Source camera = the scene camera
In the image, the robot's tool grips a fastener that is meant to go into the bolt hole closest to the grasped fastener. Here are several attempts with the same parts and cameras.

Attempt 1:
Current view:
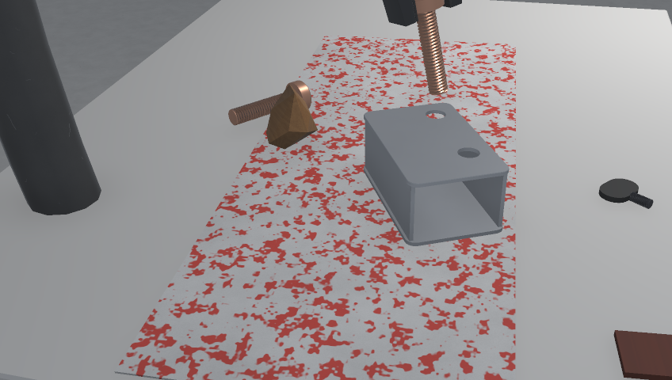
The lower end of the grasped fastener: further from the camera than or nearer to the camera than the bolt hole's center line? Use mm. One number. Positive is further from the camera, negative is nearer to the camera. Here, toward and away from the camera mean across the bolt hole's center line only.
1

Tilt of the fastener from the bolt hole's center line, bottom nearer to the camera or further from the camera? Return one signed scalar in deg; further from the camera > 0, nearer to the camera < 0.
0
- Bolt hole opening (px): (435, 114)
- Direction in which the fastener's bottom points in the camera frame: [0.22, 0.86, 0.47]

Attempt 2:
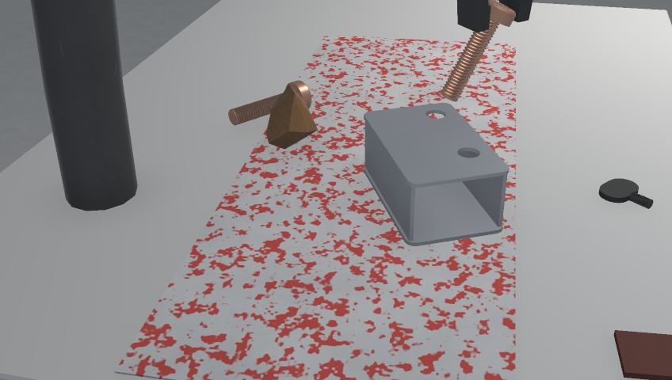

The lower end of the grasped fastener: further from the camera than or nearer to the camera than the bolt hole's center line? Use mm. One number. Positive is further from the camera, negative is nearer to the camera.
-2

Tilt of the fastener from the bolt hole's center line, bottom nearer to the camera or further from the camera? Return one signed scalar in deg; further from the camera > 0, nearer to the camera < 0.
-9
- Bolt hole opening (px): (435, 114)
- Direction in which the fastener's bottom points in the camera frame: [-0.42, 0.82, 0.38]

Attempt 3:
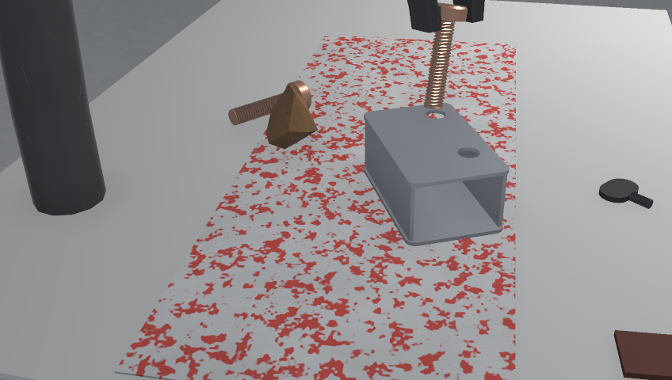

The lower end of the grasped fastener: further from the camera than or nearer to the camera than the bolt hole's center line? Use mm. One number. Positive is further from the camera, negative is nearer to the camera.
-4

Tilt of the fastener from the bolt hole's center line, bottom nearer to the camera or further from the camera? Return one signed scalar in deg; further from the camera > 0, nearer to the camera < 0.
-14
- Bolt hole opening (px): (435, 114)
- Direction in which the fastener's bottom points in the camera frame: [-0.11, 0.95, 0.30]

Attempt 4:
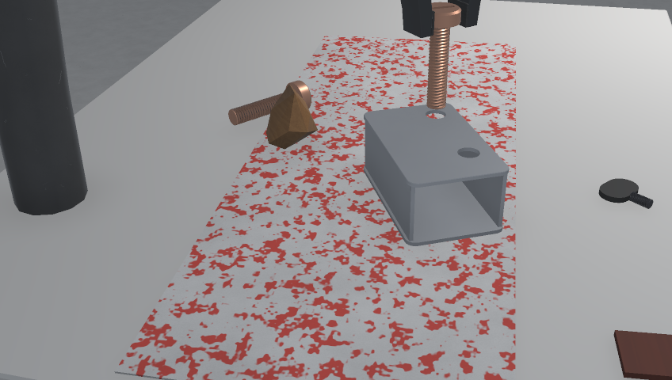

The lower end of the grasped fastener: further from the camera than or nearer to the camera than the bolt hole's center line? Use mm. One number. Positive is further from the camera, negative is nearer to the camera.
0

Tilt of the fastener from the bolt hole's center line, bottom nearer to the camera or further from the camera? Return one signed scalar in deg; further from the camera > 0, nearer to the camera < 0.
0
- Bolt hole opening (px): (435, 114)
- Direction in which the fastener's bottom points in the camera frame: [0.02, 0.86, 0.51]
